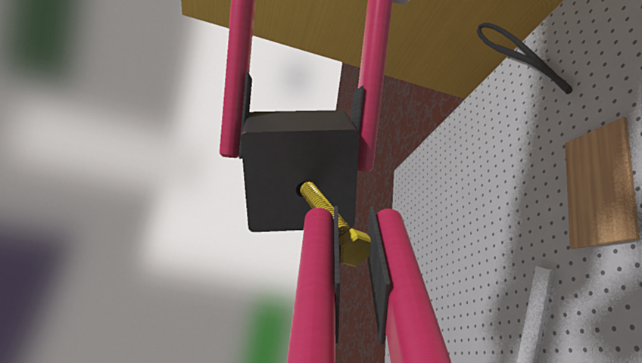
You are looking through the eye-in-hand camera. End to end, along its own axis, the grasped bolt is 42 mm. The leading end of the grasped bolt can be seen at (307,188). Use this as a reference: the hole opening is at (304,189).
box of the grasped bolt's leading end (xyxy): [300, 181, 315, 196]
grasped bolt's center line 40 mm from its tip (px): (354,248)
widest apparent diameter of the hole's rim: 17 px
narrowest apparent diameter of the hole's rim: 16 px
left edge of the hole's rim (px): (295,191)
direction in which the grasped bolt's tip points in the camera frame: [-0.35, -0.40, 0.85]
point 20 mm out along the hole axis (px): (307,216)
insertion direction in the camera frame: [-0.09, -0.41, 0.91]
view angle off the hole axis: 26 deg
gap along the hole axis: 2.0 mm
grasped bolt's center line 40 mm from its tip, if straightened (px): (317,251)
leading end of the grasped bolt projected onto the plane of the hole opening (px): (307,186)
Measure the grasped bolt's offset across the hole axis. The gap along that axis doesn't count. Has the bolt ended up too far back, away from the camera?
No
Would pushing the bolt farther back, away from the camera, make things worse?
No
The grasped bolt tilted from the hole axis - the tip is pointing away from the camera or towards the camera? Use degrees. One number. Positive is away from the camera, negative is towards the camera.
-3
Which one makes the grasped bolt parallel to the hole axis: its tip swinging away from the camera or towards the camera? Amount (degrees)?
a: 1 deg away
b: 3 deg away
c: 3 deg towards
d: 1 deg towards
b
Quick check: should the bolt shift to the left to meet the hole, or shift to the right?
It should shift to the left.
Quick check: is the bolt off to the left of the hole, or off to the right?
It's off to the right.
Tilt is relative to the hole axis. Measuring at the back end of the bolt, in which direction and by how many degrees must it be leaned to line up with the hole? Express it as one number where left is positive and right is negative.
+15°
